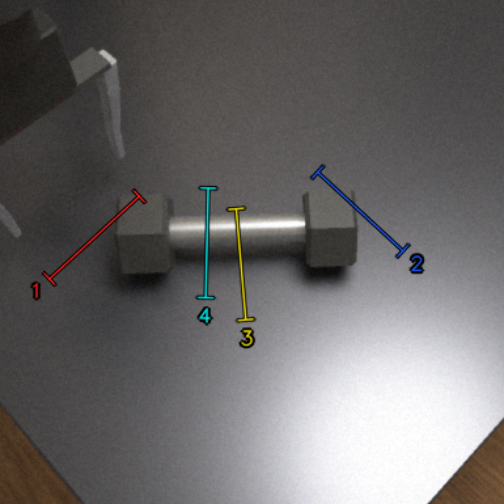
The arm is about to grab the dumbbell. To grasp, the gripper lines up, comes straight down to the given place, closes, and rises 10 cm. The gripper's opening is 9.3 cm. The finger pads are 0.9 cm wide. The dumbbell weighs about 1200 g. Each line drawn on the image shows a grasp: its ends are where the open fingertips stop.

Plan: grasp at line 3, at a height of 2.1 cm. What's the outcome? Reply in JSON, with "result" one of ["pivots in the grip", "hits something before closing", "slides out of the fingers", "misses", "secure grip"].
{"result": "secure grip"}
